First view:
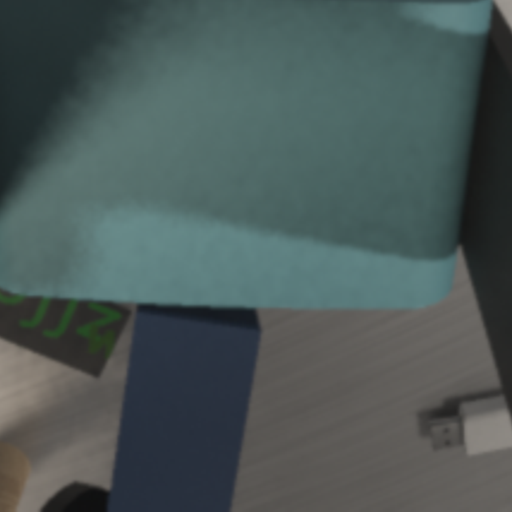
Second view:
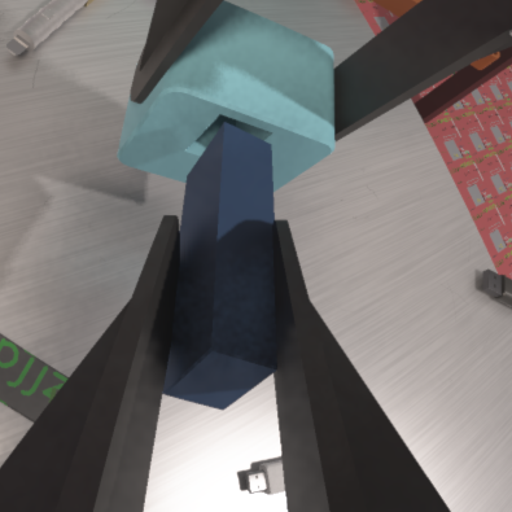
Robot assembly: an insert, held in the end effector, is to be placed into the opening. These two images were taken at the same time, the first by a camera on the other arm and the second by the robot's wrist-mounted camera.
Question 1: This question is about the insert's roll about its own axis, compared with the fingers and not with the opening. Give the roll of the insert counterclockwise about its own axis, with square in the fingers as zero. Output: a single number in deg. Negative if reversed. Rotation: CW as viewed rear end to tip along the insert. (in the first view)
-28
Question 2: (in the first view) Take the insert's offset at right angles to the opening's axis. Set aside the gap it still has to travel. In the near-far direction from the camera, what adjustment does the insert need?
Move it farther from the camera.
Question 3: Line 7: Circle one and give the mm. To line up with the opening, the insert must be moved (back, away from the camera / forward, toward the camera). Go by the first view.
Back, away from the camera, 3 mm
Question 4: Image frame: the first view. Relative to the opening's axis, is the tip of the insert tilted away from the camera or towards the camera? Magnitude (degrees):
20 degrees away
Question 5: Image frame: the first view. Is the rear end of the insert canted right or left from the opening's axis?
Left
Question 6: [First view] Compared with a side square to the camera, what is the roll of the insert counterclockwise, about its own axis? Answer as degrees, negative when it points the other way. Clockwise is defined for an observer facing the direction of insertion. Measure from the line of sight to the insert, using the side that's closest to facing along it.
-3
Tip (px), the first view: x=198, y=293
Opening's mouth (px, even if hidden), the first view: x=204, y=230
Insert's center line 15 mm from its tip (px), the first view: x=179, y=410
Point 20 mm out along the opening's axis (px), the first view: x=202, y=364
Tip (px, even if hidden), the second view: x=228, y=159
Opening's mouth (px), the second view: x=226, y=142
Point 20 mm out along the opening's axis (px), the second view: x=220, y=210
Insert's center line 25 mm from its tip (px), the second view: x=224, y=229
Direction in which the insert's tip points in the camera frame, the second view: [-0.02, -0.70, 0.72]
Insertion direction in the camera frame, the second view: [0.06, -0.91, 0.41]
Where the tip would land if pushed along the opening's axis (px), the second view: x=230, y=137
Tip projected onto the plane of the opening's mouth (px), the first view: x=199, y=244
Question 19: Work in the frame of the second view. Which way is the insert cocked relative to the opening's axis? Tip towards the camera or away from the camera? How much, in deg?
22 degrees away
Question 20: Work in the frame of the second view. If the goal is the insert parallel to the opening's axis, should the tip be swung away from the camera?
No
